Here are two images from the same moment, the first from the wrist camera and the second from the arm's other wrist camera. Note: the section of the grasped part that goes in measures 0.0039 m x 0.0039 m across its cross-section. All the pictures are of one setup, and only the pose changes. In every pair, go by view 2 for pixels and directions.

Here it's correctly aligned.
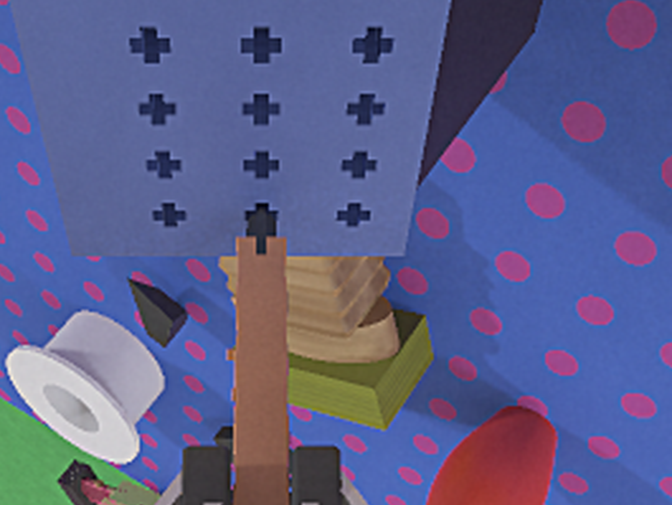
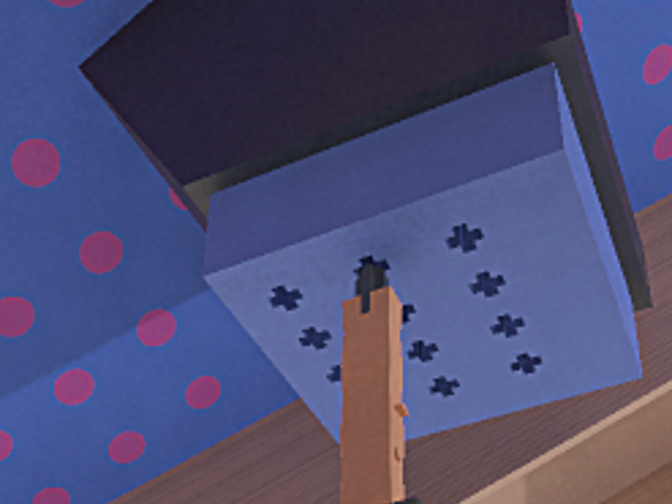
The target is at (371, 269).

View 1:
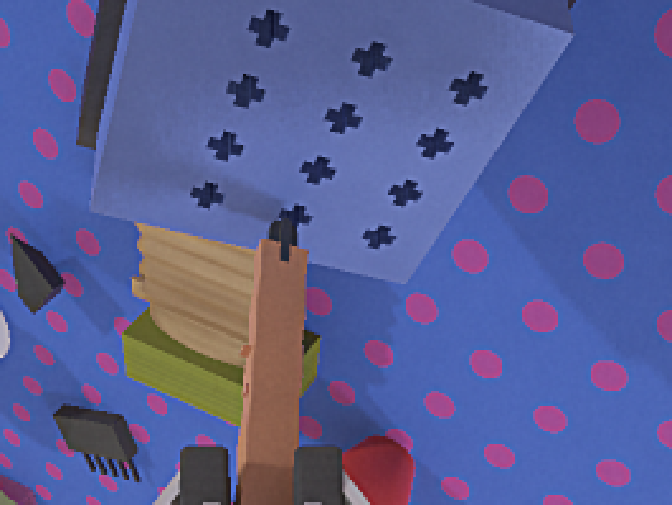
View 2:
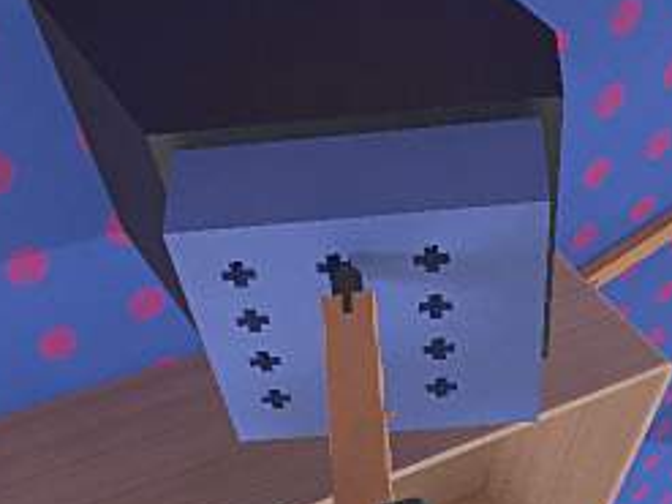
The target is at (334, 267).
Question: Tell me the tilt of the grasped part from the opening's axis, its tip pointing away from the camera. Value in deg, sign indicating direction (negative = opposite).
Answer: -0.1
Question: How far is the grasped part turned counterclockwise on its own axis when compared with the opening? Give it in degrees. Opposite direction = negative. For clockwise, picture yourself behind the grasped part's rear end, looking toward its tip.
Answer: 1.8
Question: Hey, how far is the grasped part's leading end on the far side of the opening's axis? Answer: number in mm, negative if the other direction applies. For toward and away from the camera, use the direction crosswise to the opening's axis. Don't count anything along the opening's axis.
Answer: -1
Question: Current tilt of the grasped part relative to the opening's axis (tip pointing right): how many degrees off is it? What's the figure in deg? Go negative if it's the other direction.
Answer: -3.9
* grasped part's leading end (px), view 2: (346, 271)
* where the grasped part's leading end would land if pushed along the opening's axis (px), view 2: (346, 263)

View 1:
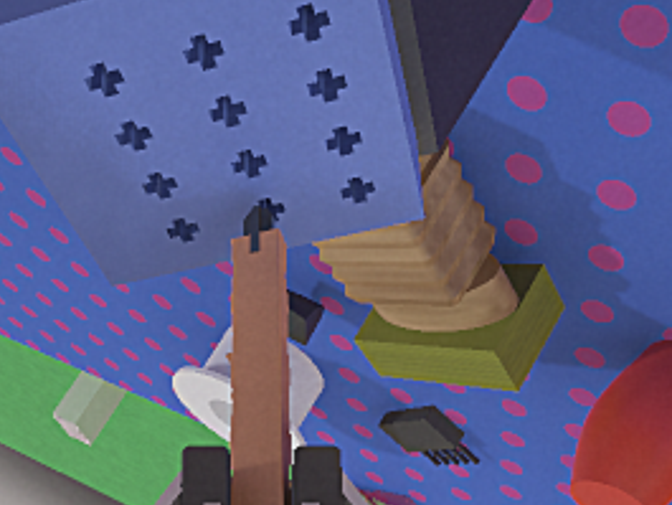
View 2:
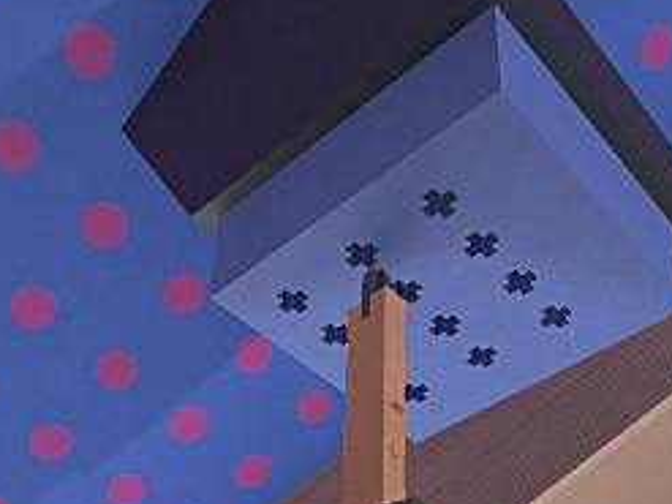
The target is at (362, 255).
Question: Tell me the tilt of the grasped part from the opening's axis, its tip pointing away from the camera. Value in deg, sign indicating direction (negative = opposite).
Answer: 0.6
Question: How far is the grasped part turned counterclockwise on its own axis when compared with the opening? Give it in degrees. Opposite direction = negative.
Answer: 0.7
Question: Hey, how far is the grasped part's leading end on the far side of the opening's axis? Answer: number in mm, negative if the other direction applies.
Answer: 1
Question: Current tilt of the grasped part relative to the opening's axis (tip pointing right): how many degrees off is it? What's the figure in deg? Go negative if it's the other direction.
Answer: 0.6
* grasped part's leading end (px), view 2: (377, 274)
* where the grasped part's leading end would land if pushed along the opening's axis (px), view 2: (377, 262)

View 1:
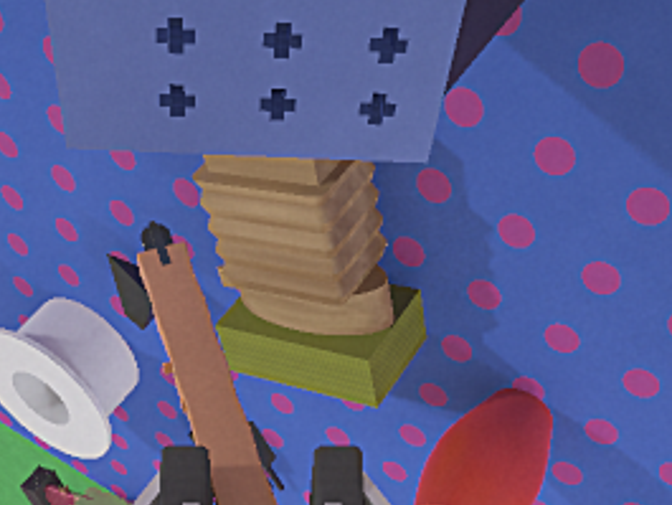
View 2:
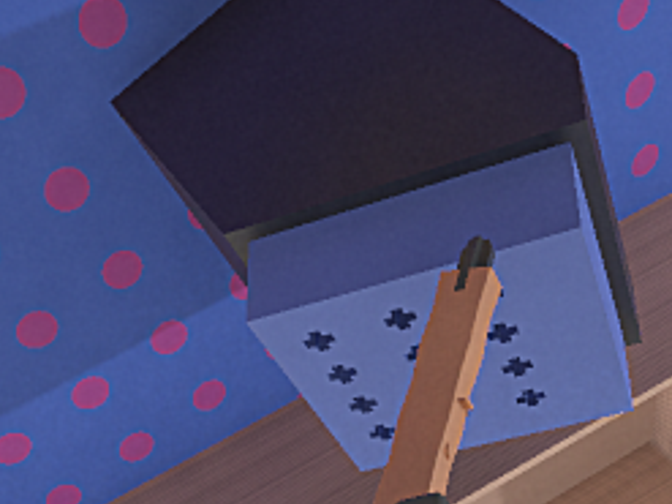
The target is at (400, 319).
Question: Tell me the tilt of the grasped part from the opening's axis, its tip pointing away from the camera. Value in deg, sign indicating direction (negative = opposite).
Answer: -3.2
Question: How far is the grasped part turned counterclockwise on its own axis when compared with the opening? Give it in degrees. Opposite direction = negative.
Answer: 5.0
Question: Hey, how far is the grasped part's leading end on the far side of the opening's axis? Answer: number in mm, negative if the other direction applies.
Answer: -19
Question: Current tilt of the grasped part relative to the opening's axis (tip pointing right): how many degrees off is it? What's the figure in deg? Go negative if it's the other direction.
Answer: 16.5
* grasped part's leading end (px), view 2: (481, 242)
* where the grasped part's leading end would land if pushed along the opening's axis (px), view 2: (478, 208)

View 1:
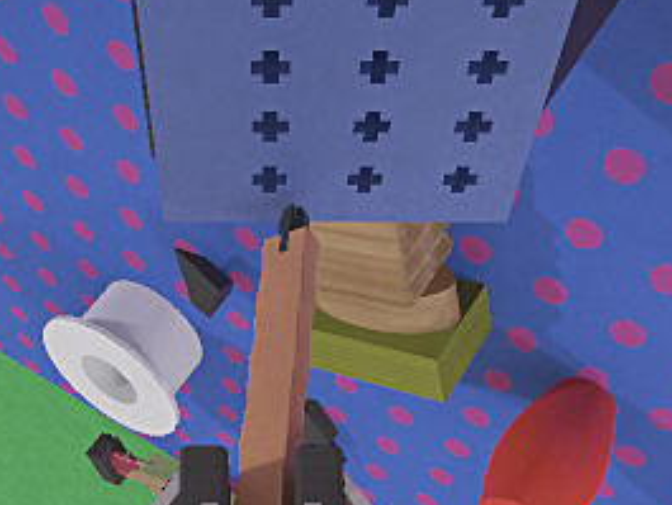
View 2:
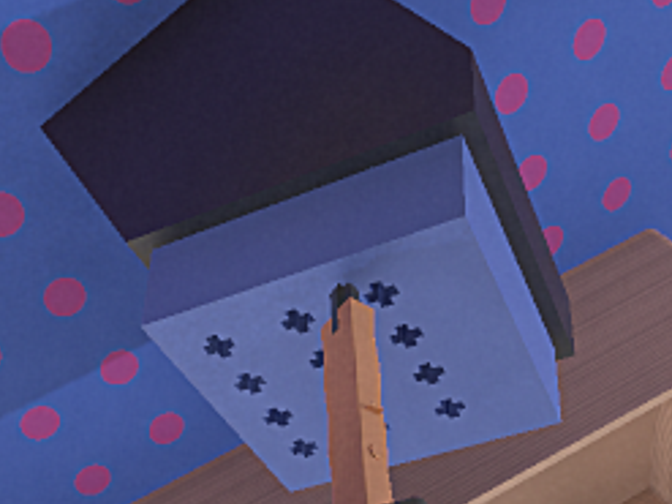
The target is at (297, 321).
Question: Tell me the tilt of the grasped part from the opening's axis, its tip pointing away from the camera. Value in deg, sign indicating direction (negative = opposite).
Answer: 2.7
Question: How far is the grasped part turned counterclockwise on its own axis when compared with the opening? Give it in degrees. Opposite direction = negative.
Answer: 29.0
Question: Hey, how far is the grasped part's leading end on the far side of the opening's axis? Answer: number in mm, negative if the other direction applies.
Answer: -8
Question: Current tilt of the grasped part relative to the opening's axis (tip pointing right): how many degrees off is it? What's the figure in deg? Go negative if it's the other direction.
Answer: -4.5
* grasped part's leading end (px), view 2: (344, 288)
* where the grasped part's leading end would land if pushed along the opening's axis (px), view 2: (344, 281)

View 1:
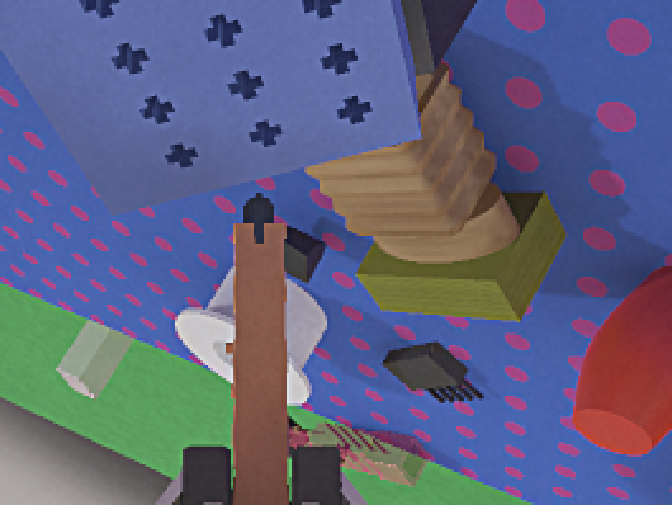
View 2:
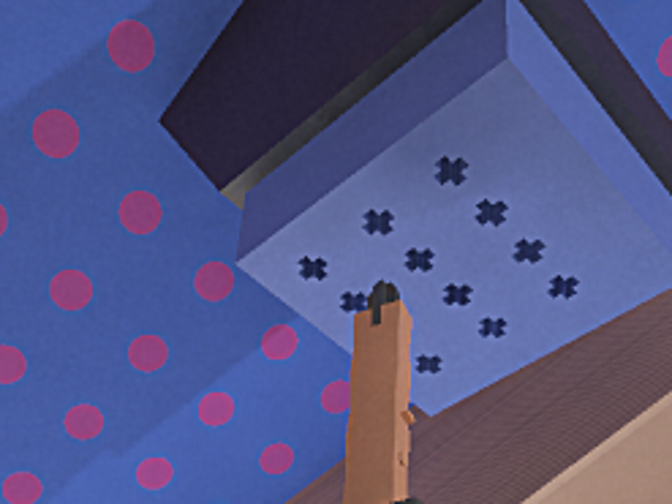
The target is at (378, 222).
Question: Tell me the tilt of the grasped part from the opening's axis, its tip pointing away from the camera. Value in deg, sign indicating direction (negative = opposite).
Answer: 1.4
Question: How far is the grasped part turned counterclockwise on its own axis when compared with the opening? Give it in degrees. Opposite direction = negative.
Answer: -18.0
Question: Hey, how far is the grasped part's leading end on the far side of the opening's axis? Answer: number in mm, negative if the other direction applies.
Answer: 0
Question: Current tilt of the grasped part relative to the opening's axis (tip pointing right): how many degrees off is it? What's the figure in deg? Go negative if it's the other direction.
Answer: 0.1
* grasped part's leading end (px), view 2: (384, 286)
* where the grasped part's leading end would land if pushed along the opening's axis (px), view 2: (387, 222)
